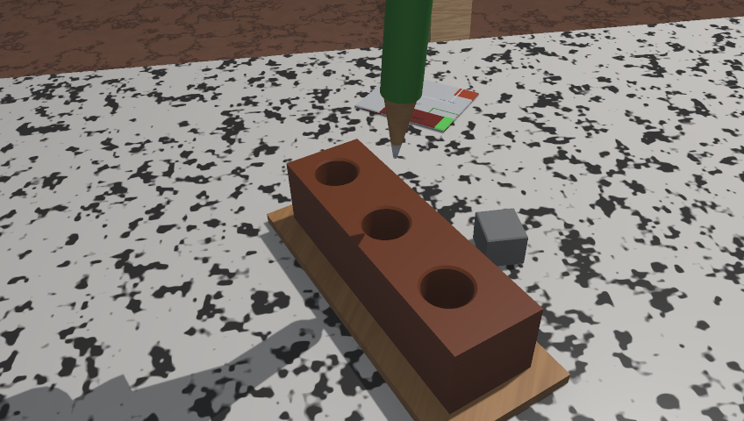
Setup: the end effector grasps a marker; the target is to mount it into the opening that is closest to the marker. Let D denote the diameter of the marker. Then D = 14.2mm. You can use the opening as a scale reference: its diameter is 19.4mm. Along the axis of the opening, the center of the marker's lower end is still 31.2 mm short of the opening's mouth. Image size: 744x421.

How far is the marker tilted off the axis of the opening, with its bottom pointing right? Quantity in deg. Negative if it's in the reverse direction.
-4
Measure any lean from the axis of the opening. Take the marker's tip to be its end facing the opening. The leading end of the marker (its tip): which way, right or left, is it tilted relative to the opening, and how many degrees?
Left, 4°
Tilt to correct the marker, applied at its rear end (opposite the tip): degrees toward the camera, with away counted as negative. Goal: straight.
-4°
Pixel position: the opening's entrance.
[385, 222]
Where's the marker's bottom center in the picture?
[395, 157]
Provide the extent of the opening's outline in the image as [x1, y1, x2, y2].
[361, 207, 409, 238]
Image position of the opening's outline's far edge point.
[385, 207]
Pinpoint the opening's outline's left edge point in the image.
[361, 222]
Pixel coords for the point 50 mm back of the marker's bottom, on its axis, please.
[406, 31]
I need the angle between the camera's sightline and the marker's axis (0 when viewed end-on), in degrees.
51°
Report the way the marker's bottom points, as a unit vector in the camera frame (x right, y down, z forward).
[-0.04, 0.72, 0.69]
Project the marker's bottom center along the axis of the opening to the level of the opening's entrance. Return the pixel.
[395, 221]
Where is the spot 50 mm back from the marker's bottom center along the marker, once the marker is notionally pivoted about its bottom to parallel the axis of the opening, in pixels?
[394, 26]
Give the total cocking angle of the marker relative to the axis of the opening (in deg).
6°
